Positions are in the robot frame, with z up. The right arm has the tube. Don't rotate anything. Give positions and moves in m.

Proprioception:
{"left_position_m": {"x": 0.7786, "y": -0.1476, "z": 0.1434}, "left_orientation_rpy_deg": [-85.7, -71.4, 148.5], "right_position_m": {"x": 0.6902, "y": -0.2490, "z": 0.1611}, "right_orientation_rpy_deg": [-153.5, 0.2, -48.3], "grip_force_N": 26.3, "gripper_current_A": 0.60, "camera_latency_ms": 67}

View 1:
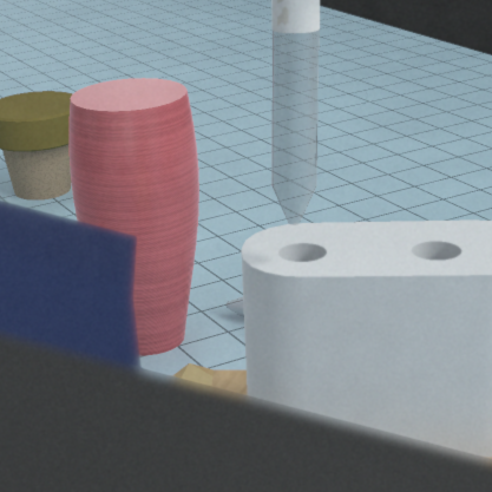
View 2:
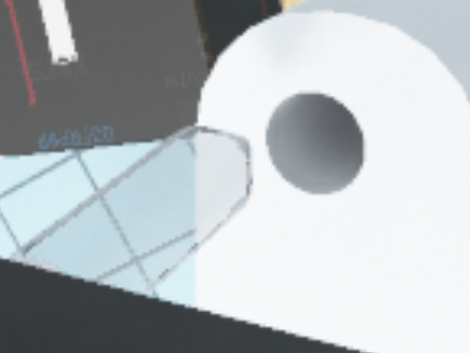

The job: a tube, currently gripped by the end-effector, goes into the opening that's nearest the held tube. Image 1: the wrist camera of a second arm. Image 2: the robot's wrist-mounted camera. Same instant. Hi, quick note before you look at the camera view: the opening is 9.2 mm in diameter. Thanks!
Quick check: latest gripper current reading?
0.60 A
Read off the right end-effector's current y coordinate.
-0.2490
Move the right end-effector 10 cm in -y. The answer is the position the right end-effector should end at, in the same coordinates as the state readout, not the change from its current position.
{"x": 0.6902, "y": -0.3490, "z": 0.1611}
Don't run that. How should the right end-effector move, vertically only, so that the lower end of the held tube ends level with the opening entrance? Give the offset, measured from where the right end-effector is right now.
{"x": 0.0000, "y": 0.0000, "z": -0.0074}
